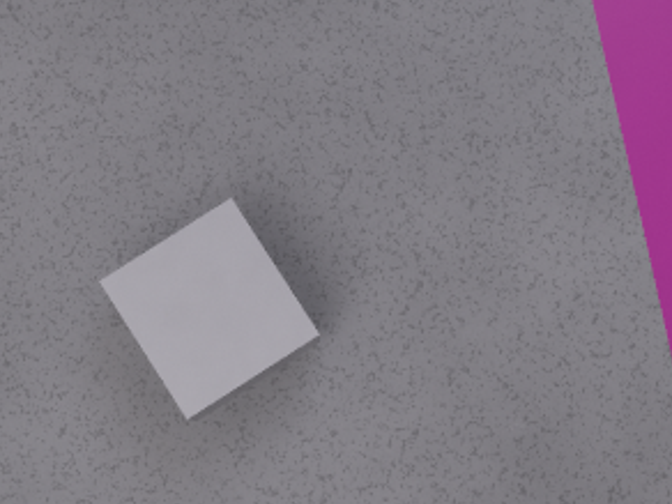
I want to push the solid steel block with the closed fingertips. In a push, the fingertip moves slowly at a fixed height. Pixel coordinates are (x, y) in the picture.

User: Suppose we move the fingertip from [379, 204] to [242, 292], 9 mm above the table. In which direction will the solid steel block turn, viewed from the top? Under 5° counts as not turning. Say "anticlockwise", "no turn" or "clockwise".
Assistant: no turn

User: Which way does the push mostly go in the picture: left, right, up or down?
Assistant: left
